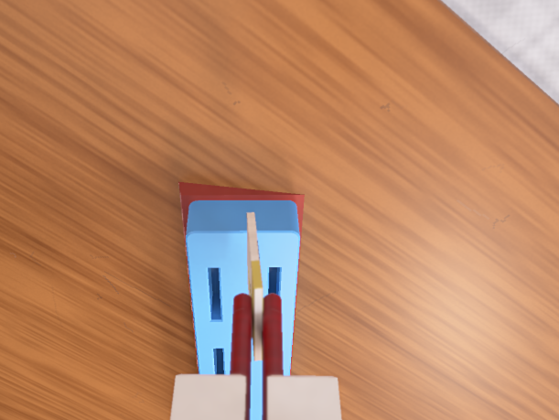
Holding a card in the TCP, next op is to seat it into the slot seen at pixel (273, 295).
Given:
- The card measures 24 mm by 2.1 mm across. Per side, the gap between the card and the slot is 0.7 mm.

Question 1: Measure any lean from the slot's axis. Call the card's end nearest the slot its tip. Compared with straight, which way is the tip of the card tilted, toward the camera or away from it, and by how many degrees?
Away from the camera, 7°
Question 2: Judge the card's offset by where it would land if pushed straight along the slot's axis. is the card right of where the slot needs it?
no
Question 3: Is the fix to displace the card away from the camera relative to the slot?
Yes
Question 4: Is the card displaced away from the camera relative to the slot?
No
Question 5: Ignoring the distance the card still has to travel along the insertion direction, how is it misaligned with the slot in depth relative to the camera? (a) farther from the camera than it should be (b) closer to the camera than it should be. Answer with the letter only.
b
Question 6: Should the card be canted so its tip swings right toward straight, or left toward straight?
Right
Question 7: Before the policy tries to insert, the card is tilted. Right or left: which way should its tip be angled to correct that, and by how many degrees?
Right, 3 degrees
